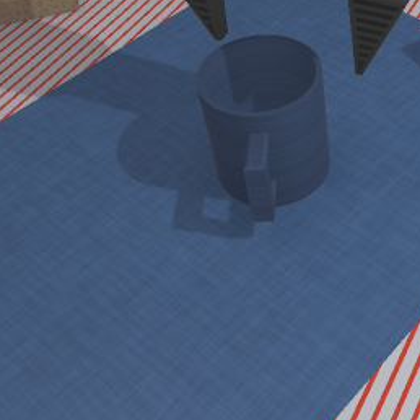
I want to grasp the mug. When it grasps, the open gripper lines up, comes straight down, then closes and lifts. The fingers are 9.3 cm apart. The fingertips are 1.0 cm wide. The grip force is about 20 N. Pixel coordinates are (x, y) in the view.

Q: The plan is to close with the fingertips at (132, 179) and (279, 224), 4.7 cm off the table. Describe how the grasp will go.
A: The fingers miss it, and close on air.
